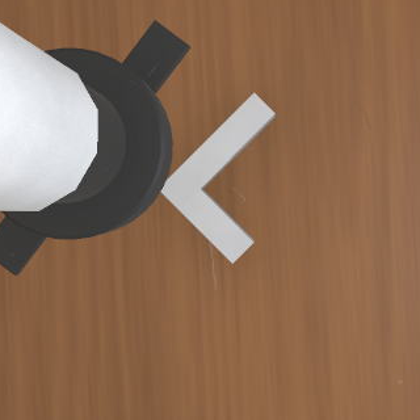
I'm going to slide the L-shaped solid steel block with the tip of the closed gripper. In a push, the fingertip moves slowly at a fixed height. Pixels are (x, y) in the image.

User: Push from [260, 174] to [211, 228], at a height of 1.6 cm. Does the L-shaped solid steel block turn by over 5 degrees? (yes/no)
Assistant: yes
